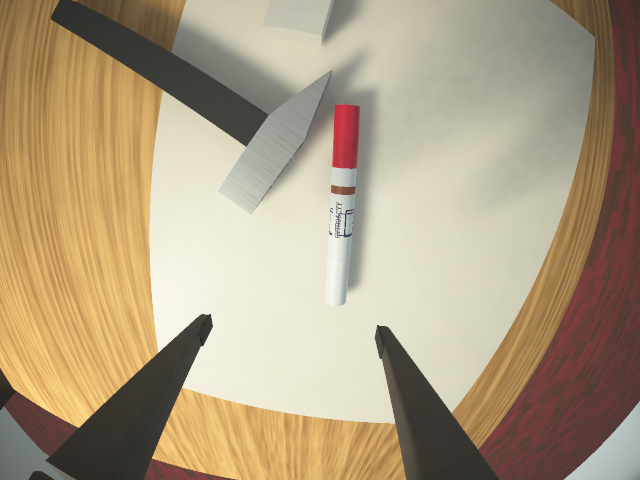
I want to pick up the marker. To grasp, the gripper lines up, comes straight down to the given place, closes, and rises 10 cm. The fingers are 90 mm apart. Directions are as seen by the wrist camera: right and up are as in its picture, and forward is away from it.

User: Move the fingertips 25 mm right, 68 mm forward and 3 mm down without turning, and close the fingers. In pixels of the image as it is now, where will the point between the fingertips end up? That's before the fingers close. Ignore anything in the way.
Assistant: [333, 306]

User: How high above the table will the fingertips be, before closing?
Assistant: 11 mm

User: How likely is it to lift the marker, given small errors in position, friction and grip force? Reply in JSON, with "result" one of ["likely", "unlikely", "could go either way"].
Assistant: {"result": "could go either way"}
